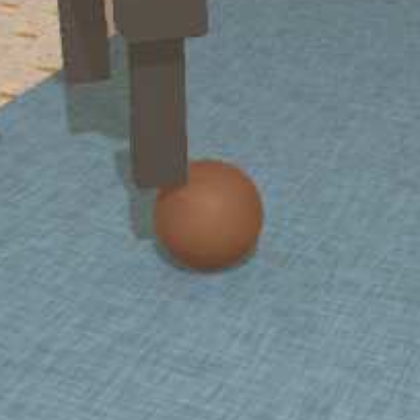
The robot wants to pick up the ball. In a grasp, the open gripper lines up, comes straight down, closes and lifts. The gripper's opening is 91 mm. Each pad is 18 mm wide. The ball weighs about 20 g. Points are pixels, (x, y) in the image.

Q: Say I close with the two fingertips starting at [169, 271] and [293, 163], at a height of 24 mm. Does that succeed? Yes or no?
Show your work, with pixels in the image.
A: Way in: clear.
The fingers overlap it by 16 mm from their tips.
Width at the pads: 38 mm
Once gripped, the pads press on it about 15° from head-on.
Weight: about 20 g
Center of mass: [208, 214], 11 mm horizontally from the middle of where it's gripped
The pads can hold that.
Answer: Yes
